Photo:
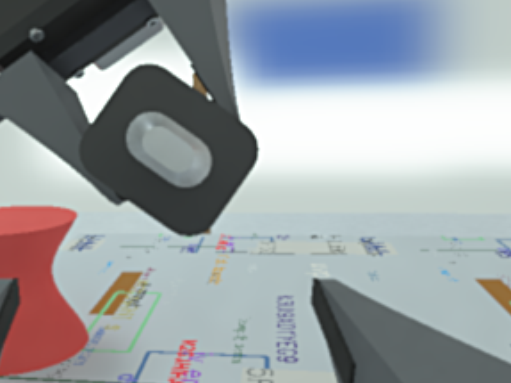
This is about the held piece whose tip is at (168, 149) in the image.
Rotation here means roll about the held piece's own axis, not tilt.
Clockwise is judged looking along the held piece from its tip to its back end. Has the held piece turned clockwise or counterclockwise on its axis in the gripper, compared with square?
counterclockwise
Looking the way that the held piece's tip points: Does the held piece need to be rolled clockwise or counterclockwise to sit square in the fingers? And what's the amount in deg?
counterclockwise, 21°
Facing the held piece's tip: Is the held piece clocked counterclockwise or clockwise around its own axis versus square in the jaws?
counterclockwise
